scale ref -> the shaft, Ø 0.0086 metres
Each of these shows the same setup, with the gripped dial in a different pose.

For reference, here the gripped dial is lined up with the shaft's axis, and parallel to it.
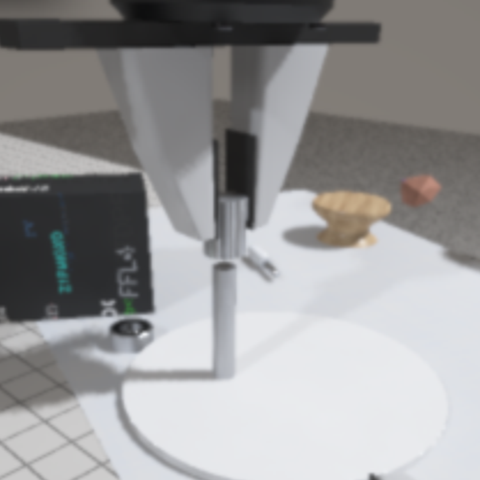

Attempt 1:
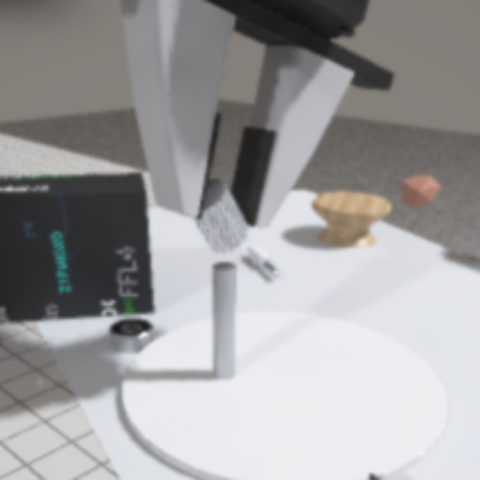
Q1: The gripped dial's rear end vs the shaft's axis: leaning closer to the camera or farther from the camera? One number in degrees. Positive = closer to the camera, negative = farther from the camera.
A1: 26
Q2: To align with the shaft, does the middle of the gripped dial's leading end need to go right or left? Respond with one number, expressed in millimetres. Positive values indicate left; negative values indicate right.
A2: 1.6
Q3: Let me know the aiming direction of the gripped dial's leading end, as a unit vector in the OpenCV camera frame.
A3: [0.39, 0.48, 0.79]

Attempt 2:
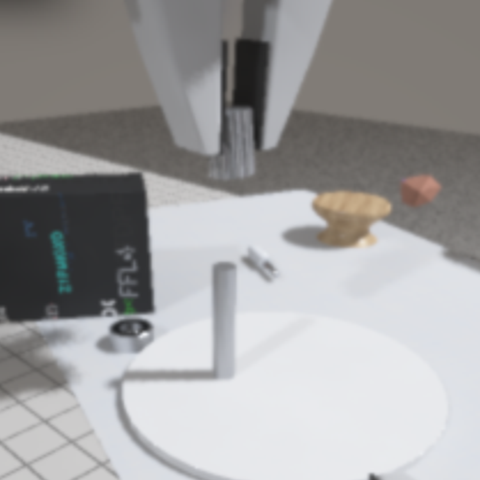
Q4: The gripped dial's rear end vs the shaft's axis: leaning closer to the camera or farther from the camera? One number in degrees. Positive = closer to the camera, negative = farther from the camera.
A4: 0
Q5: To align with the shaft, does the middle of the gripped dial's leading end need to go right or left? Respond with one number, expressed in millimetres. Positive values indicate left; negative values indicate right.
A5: 2.7
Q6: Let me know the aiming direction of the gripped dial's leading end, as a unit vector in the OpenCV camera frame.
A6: [0.09, 0.84, 0.53]

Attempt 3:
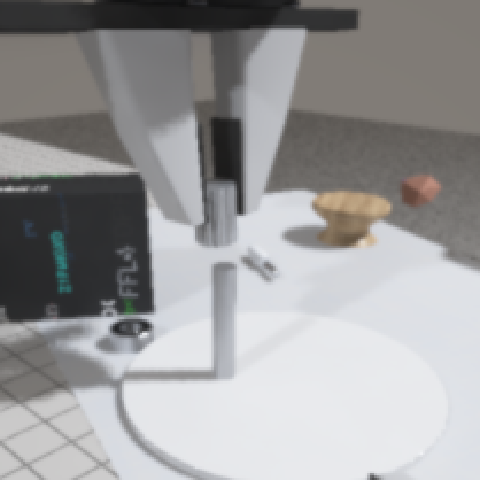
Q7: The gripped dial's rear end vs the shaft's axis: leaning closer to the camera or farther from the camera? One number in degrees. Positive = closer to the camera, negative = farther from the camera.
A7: 2
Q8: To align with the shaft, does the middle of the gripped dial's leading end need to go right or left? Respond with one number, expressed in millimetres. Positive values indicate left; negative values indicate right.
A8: -2.7
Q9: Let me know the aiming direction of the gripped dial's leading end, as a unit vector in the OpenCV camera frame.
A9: [0.03, 0.82, 0.58]

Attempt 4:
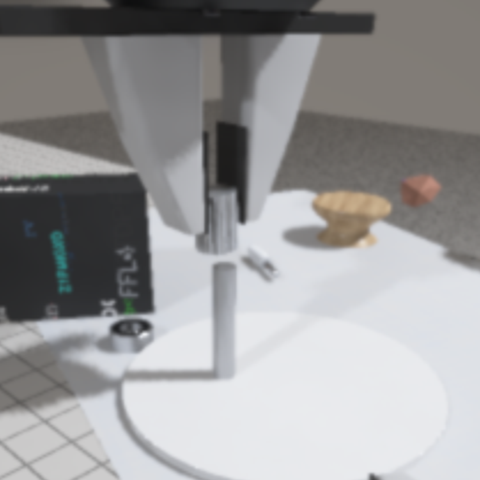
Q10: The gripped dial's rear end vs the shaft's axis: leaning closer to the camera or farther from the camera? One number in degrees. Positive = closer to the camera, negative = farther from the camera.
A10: 2
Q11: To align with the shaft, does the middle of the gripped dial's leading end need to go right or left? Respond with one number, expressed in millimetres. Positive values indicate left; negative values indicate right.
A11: -2.5
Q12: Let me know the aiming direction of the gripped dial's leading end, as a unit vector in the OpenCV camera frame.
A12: [0.04, 0.82, 0.57]

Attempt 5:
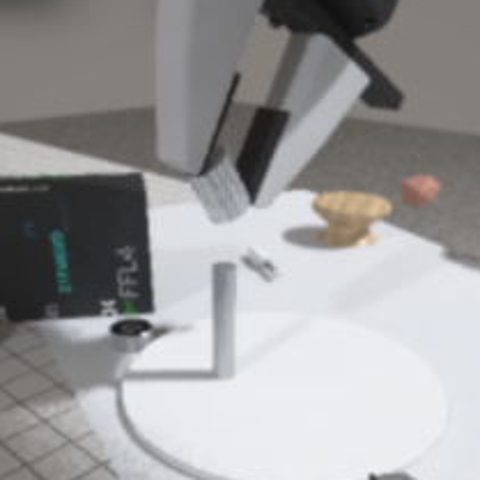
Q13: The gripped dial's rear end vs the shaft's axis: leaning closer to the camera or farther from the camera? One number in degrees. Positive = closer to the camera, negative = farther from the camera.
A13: 22
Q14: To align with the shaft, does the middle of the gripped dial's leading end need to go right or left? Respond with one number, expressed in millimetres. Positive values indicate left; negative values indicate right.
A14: 1.7
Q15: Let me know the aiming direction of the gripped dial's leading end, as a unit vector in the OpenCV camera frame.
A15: [0.38, 0.53, 0.76]

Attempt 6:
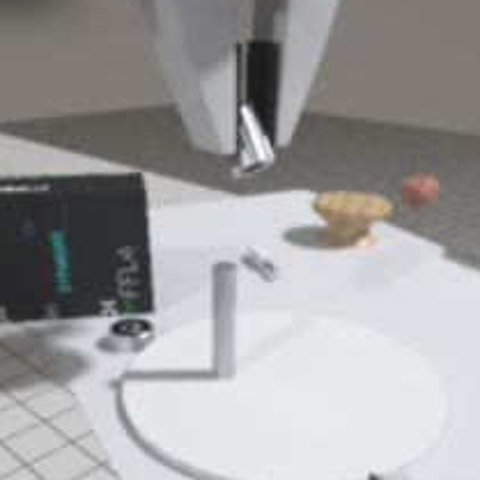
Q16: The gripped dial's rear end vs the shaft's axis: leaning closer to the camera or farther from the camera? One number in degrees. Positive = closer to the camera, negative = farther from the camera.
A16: -27
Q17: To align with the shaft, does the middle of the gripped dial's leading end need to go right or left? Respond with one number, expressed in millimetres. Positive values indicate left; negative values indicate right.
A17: 9.2
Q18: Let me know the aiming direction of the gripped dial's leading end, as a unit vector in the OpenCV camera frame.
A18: [0.36, 0.93, 0.10]

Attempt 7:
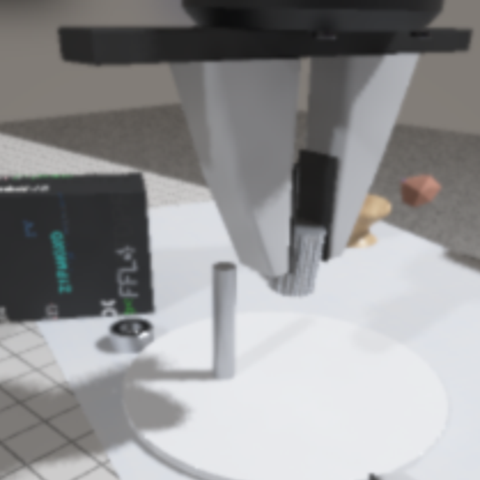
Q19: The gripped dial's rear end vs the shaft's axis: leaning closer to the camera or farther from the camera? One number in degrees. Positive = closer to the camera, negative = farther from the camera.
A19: 3
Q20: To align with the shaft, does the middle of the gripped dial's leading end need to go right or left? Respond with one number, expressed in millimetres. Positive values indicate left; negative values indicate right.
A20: 22.0
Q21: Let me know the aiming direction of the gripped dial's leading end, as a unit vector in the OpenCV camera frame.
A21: [-0.10, 0.81, 0.58]
